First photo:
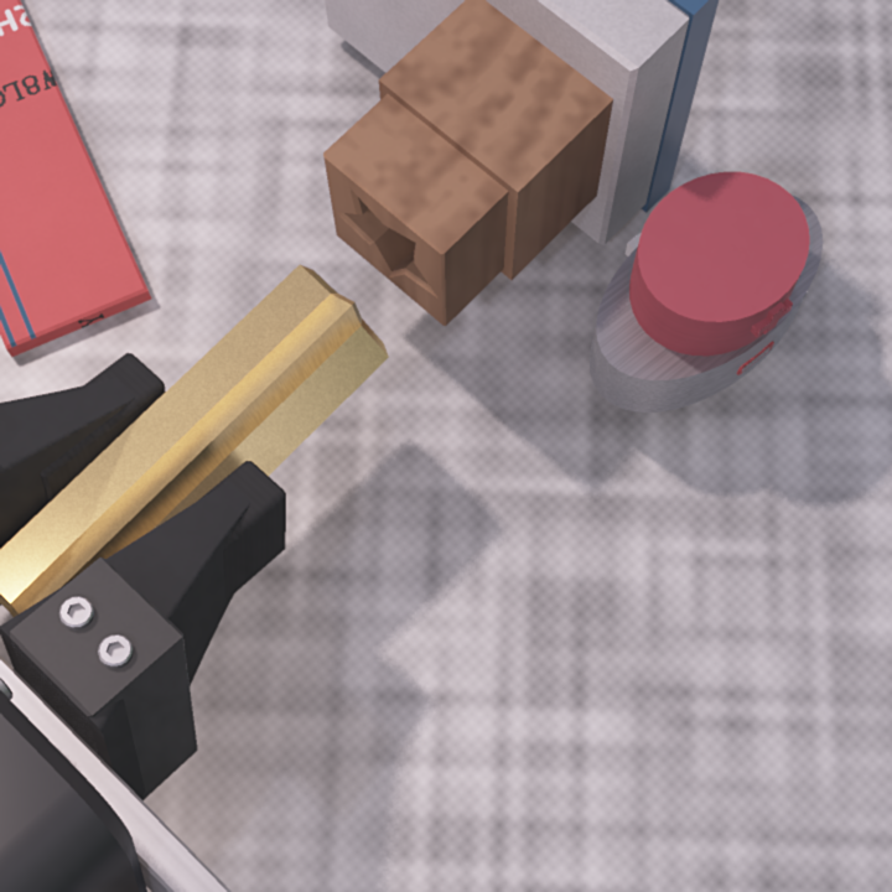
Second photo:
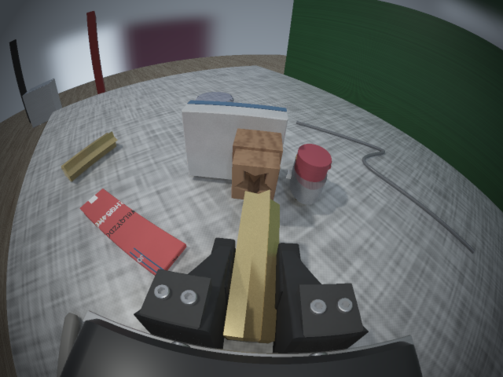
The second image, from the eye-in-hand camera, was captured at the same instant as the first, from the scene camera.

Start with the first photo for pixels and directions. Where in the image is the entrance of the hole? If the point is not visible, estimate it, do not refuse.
(385, 244)
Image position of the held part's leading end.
(346, 308)
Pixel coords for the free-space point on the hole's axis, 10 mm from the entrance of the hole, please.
(345, 282)
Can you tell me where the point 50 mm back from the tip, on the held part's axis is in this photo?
(130, 518)
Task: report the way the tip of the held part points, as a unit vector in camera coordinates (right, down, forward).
[0.69, -0.70, 0.18]
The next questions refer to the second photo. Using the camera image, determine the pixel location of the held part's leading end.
(260, 199)
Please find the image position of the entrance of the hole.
(254, 184)
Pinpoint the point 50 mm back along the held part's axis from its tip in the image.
(251, 288)
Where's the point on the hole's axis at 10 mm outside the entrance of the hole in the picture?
(252, 196)
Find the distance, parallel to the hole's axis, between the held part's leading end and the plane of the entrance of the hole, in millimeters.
13.8 mm
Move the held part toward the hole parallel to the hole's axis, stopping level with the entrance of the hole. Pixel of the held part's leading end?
(261, 183)
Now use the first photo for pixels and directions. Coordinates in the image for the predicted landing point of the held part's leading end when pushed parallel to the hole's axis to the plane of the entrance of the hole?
(402, 254)
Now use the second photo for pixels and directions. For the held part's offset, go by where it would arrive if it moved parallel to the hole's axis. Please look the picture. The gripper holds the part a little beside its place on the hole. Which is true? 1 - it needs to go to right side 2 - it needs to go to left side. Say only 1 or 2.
2
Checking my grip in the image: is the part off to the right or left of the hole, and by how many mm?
Right, 4.3 mm
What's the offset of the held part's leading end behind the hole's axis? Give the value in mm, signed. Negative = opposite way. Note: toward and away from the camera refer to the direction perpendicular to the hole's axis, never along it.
-1.6
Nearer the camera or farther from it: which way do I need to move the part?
Farther from it.
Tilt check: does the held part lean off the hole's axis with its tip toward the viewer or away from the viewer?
toward
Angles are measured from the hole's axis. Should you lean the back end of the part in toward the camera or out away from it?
toward
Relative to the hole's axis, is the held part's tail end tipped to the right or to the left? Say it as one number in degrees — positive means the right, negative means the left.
-1
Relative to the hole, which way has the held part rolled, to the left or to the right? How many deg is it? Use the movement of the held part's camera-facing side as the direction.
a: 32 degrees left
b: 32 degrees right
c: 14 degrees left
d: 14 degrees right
c
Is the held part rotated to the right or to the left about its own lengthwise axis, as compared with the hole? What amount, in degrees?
left, 14 degrees
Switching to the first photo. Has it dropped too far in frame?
Yes
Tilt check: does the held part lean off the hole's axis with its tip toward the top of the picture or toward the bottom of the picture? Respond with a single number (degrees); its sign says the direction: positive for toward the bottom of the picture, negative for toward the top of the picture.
0
